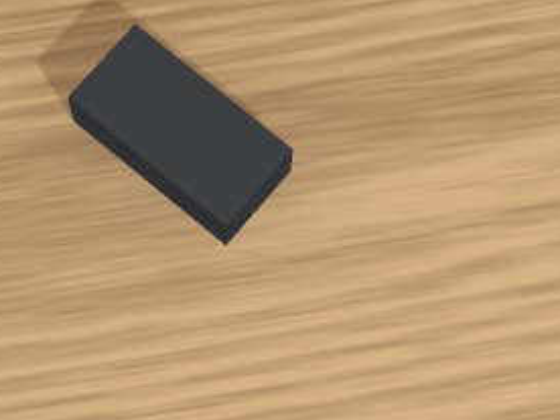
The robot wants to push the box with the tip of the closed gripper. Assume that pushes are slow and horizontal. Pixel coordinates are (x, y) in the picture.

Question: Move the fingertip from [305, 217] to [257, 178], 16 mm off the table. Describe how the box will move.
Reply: It slides along with almost no turn.
